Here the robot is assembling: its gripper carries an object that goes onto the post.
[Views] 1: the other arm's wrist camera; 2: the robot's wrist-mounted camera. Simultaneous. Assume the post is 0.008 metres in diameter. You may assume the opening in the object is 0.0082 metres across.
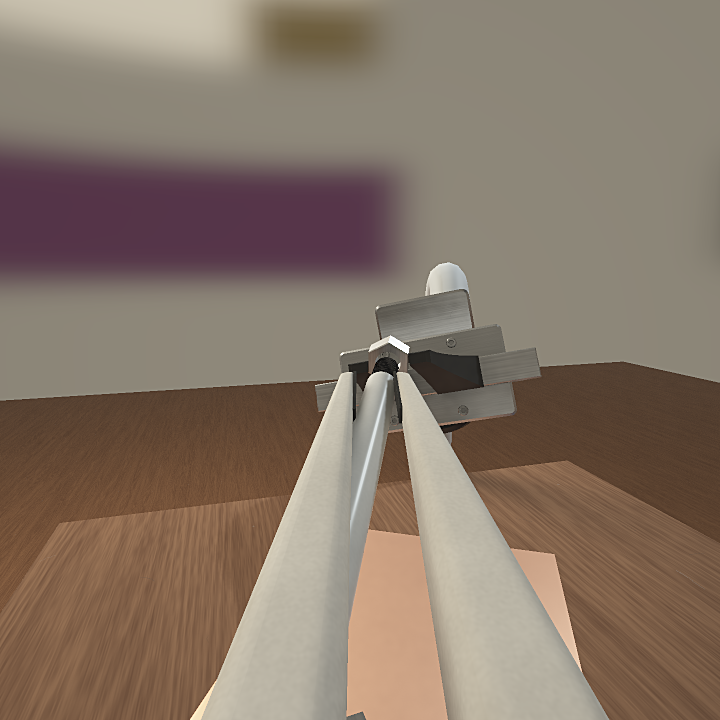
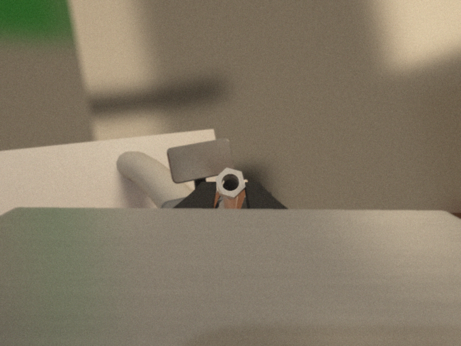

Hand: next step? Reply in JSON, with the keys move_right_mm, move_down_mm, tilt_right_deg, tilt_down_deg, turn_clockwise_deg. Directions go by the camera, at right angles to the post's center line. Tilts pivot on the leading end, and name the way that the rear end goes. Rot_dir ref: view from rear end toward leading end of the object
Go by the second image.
{"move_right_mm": 0.0, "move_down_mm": 0.0, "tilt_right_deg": 0, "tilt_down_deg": 0, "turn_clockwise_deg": 0}

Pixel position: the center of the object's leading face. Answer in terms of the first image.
(387, 363)

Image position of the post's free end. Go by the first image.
(386, 367)

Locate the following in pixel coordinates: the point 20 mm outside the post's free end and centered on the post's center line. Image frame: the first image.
(392, 346)

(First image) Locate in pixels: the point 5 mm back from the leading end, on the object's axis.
(389, 358)

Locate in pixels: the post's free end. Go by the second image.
(230, 186)

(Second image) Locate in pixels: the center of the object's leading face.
(230, 185)

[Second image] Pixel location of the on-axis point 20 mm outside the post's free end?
(230, 177)

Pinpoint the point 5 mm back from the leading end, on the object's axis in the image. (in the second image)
(230, 183)

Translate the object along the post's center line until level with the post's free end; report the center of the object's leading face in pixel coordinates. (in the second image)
(230, 186)

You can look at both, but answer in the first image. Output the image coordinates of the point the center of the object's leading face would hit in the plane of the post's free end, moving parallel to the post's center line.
(386, 367)

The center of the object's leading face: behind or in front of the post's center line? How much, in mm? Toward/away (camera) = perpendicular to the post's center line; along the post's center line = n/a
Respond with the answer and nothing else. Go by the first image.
0 mm

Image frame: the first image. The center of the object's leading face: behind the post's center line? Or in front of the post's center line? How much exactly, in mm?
0 mm
